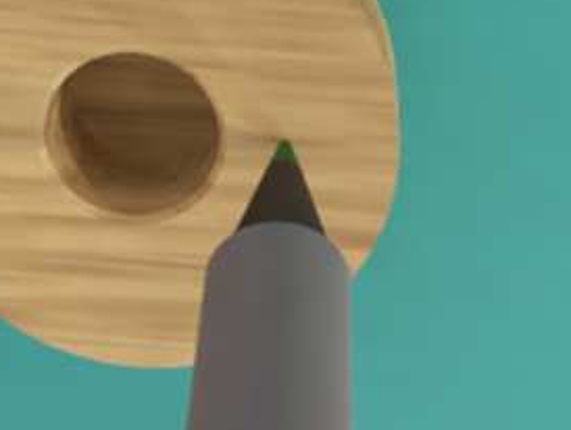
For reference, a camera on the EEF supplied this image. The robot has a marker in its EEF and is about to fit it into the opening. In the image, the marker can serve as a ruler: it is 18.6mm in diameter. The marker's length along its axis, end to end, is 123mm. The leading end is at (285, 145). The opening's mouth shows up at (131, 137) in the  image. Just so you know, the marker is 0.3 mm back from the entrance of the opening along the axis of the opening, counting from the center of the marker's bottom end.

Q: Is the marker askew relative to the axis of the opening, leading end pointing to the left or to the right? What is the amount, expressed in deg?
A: left, 3 degrees

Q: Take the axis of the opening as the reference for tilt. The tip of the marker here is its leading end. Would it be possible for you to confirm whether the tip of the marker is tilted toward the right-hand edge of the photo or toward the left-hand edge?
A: It is tilted toward the left-hand edge.

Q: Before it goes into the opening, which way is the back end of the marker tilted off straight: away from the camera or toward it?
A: The back end is tilted 10° away from the camera.

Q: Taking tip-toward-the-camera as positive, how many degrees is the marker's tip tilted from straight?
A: 10 degrees
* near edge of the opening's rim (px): (150, 57)
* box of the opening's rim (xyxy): [43, 54, 219, 218]
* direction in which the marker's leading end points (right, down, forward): [0.00, -0.48, 0.88]
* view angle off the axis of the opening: 24 degrees
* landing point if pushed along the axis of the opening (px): (285, 144)
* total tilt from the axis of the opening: 10 degrees
